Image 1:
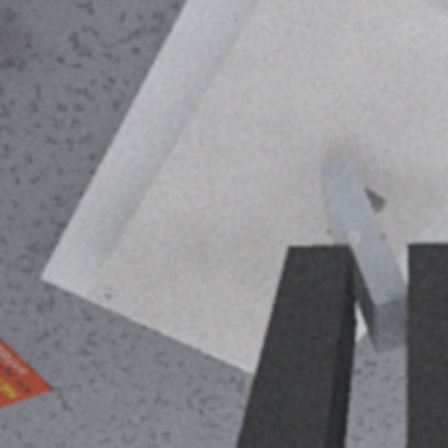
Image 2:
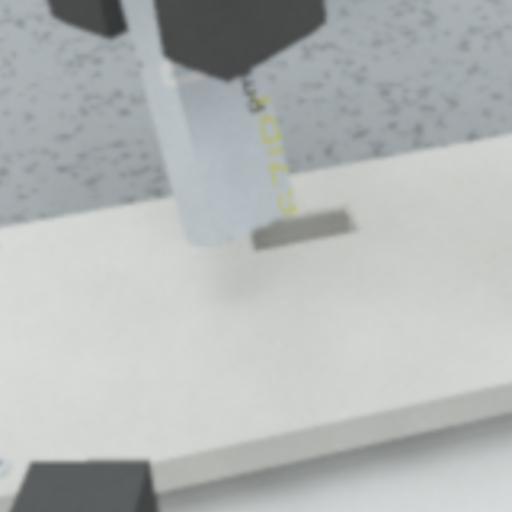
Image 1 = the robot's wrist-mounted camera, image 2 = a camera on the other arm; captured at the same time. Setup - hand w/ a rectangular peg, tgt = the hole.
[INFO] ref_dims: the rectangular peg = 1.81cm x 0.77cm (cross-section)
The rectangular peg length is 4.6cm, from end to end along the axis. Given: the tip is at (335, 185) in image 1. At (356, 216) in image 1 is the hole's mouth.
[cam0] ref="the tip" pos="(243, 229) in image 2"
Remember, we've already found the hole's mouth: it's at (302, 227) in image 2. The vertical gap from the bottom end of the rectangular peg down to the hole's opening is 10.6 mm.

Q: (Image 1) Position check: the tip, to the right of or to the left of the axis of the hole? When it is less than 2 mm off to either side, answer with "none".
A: left
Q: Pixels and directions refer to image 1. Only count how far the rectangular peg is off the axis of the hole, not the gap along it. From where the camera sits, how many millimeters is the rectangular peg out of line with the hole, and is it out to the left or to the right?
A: 6.7 mm, to the left
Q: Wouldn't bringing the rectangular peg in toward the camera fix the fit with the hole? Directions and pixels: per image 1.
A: No
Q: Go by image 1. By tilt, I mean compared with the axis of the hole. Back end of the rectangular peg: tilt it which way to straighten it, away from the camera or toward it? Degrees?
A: Toward the camera, 7°
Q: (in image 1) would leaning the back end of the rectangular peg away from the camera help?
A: no
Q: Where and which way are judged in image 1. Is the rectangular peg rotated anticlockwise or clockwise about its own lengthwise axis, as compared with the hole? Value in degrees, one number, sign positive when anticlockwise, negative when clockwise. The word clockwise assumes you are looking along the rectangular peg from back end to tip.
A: +37
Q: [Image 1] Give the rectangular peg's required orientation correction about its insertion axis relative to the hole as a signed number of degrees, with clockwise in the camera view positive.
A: 37°
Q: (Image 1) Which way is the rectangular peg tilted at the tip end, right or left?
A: Left
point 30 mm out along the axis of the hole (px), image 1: (348, 287)
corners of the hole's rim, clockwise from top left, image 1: (362, 187), (386, 201), (351, 244), (327, 231)
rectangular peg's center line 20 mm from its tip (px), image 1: (358, 239)
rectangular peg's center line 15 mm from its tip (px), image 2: (221, 140)
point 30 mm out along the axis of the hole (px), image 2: (285, 75)
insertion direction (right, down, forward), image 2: [0.04, 0.76, 0.64]
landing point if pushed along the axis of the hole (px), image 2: (251, 281)
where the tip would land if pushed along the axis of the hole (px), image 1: (339, 164)
